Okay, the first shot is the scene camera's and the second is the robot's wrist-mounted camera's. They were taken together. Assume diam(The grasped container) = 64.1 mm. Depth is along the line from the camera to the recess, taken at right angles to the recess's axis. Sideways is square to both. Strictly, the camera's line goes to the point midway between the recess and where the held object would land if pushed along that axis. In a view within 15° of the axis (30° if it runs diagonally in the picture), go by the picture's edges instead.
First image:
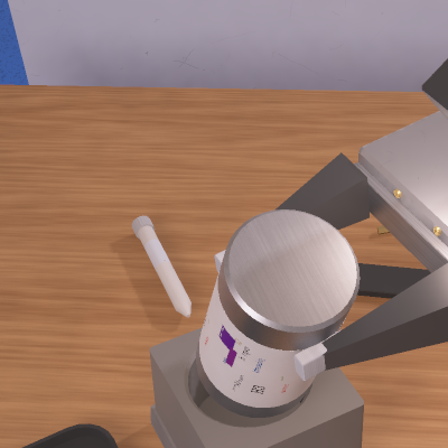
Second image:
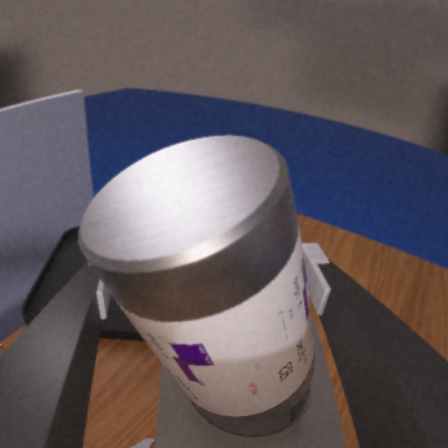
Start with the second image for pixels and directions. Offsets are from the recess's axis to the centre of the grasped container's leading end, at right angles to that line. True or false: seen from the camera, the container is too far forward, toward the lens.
True
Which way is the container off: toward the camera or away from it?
Toward the camera, 3 mm.
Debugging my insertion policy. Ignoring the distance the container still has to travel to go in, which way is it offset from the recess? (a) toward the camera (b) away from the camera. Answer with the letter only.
a
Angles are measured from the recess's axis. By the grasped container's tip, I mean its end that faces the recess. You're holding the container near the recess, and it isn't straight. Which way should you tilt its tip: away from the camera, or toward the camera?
toward
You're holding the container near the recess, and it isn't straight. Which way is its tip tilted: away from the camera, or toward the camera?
away
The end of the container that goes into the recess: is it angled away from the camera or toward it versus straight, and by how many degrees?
Away from the camera, 9°
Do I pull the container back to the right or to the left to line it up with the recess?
right
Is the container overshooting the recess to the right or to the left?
left
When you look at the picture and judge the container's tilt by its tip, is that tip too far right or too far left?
The tip is too far right.
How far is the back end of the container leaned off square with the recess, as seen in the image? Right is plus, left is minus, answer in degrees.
-19°
